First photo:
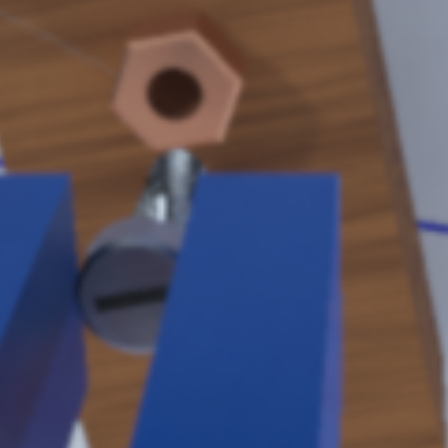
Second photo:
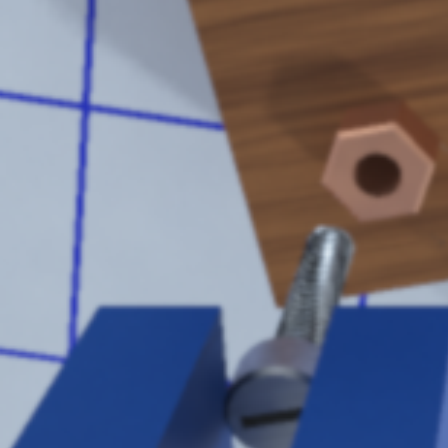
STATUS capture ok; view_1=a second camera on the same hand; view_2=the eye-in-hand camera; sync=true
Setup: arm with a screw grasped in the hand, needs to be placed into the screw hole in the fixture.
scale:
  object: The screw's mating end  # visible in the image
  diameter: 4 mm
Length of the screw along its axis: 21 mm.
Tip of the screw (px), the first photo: (178, 174)
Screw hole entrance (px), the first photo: (174, 94)
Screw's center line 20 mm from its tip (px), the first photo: (140, 288)
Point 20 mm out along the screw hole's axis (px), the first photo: (140, 195)
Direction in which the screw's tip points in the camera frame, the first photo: [0.00, -0.37, 0.93]
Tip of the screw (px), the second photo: (330, 246)
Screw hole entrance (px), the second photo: (377, 175)
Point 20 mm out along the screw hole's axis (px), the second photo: (343, 291)
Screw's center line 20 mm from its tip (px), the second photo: (282, 403)
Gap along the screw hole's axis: 14.4 mm
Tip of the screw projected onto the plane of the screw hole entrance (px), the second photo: (356, 167)
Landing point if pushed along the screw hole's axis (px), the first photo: (199, 104)
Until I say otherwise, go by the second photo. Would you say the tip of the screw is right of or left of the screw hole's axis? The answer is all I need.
Left
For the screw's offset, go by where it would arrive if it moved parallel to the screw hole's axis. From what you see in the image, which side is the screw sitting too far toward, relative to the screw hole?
The left
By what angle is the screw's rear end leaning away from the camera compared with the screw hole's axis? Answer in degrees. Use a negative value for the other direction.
2
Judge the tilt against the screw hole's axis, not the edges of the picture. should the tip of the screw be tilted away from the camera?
yes
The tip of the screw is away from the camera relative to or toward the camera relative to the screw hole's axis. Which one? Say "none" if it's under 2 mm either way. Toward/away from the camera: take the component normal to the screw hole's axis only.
none
